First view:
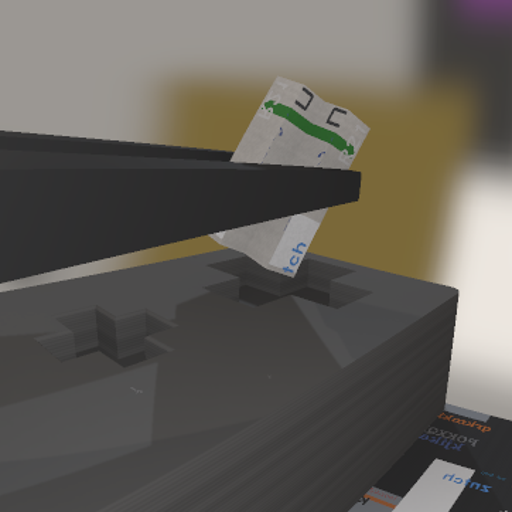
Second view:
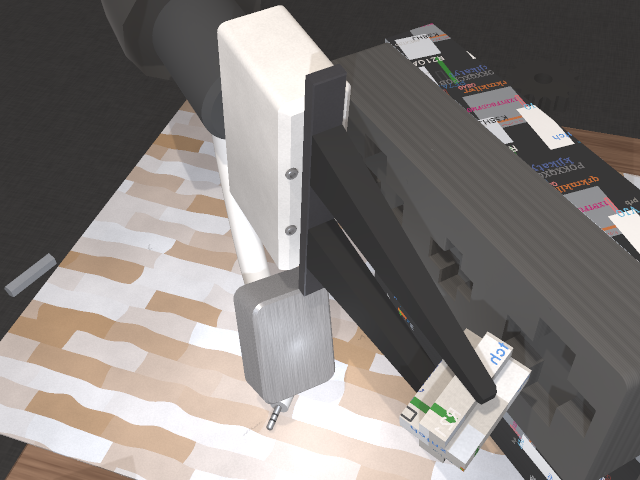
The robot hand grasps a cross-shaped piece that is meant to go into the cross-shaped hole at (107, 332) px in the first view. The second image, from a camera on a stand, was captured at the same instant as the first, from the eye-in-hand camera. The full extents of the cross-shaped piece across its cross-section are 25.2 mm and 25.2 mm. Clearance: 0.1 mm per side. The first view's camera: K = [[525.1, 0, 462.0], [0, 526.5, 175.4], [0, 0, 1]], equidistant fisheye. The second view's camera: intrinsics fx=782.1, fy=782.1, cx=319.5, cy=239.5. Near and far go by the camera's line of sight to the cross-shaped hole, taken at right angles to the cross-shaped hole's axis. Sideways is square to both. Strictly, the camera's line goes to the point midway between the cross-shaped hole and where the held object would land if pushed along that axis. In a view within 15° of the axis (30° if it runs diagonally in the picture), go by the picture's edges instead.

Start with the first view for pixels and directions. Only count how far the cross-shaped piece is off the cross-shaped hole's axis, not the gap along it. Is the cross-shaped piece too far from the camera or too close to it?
Too far from the camera, by 27.3 mm.
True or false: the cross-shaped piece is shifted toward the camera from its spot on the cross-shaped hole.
False
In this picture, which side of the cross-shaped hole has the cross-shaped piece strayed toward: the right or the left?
It has strayed toward the right.
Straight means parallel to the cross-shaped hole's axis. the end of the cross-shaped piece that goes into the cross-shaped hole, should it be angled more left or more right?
right
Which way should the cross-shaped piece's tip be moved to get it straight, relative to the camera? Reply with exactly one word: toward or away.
away
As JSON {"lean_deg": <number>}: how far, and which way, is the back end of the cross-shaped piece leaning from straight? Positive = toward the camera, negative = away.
{"lean_deg": -2.9}
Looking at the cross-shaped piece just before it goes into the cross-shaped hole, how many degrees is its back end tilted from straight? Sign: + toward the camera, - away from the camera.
-2.9°
